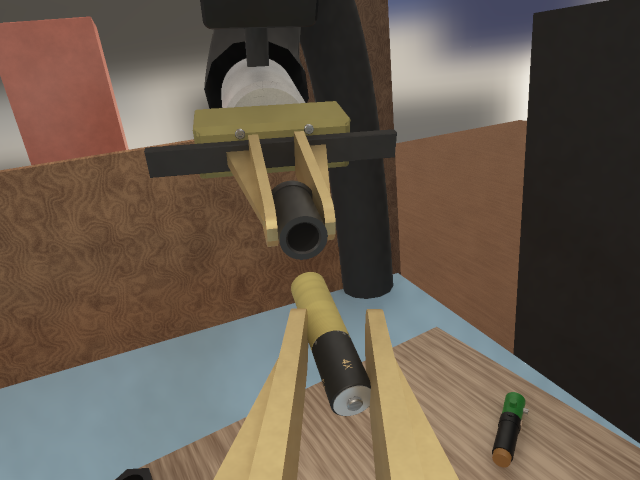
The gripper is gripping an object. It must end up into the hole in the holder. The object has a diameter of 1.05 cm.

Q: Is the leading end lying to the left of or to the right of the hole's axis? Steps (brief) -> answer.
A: Leading end at [307, 285], hole at [303, 238]
Gap along the axis ≈ 27.2 mm
Pushed straight in, it lands at [294, 244]
Its miss has a component of 10.7 px to the left
Scale that way ≈ 2.83 px/mm
Offset = 10.7 / 2.83 = 3.8 mm
Answer: Left
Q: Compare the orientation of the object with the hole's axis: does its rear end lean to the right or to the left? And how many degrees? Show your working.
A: Leading end at [307, 285]
30 mm back along its center line: [335, 356]
If it were straight, that would be at [328, 352]
The difference has a component of 5.1 px to the right
At about 4.06 px/mm, that's 5.1 / 4.06 = 1.3 mm
Its rear end leans asin(1.3 / 30) = 2° that way, so its leading end points to the left
Answer: 2° right
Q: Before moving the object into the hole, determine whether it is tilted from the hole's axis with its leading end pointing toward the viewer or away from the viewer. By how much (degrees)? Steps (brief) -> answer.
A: Leading end at [307, 285]
30 mm back along its center line: [335, 356]
If it were straight, that would be at [328, 352]
The difference has a component of 6.7 px away from the viewer
At about 3.03 px/mm, that's 6.7 / 3.03 = 2.2 mm
Its rear end leans asin(2.2 / 30) = 4° that way, so its leading end points toward the viewer
Answer: 4° toward
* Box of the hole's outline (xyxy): [287, 223, 319, 252]
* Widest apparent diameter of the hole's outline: 32 px
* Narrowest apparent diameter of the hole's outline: 28 px
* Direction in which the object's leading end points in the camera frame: [-0.26, -0.50, 0.83]
